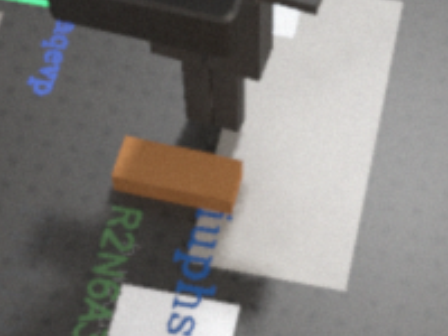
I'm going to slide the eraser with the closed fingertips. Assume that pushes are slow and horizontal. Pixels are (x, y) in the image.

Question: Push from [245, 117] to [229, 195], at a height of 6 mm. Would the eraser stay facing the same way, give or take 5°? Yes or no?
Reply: No

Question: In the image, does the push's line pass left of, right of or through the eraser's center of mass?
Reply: Right of it

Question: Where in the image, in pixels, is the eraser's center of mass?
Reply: [178, 175]
